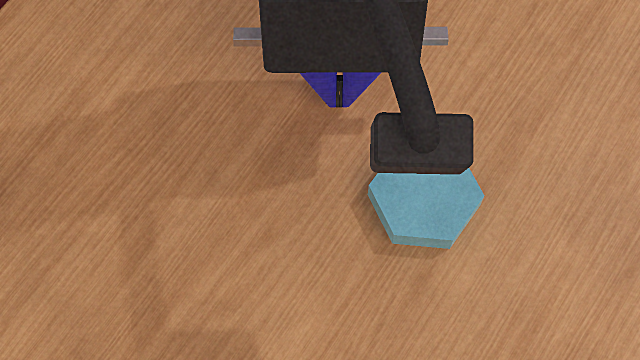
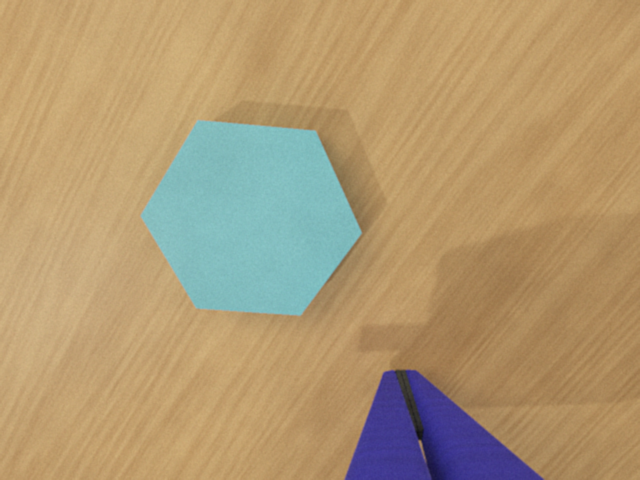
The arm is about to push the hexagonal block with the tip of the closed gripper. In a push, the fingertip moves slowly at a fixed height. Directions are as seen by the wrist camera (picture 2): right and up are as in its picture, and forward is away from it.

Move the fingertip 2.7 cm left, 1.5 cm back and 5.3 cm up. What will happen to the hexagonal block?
It slides, and turns counterclockwise by about 15° (seen from above).

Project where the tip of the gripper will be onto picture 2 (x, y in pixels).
(323, 219)

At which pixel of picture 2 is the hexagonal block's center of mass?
(255, 219)
